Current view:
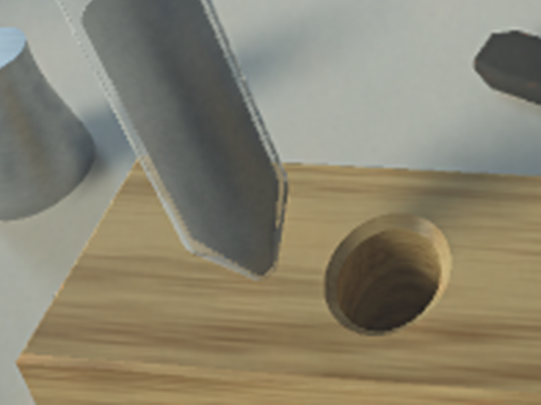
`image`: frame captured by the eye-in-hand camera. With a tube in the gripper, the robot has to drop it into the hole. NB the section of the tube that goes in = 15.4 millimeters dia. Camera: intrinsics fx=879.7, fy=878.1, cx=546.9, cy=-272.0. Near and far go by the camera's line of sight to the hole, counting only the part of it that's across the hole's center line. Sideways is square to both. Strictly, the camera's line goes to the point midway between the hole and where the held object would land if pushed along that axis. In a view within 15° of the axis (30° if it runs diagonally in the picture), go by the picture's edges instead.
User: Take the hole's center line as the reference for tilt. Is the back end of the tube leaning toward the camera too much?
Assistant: No

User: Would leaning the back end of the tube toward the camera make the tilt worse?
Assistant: No

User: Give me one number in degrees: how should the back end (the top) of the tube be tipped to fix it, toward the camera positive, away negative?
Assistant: +4°

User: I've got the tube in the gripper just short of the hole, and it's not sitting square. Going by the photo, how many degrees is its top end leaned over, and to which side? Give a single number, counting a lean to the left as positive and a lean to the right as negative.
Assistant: 7°

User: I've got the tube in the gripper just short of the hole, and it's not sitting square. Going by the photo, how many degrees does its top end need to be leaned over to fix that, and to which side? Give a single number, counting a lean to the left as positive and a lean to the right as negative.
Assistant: -7°

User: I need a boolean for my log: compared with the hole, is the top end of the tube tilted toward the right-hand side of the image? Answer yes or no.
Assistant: no

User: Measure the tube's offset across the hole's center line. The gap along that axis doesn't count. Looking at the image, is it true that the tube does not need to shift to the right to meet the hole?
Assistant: No

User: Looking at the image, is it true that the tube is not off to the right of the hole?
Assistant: Yes
